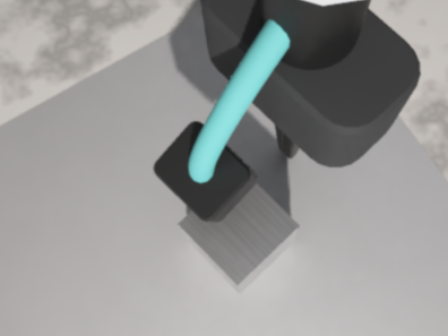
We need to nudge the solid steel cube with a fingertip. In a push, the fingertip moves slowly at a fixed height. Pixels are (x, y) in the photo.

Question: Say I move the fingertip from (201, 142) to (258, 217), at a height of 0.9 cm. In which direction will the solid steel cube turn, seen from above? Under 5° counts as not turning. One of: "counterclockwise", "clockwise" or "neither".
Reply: clockwise
